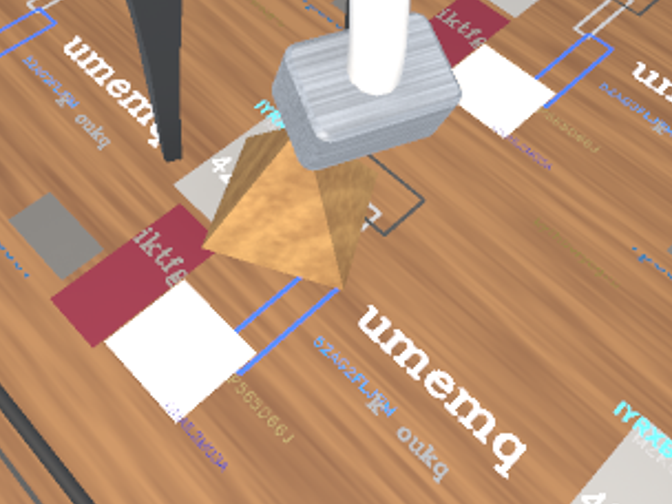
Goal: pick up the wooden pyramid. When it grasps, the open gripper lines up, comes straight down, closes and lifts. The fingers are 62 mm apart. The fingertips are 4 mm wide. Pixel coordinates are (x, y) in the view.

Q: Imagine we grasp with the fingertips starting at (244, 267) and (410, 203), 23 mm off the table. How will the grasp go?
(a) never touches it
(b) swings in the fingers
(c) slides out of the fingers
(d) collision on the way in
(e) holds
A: a
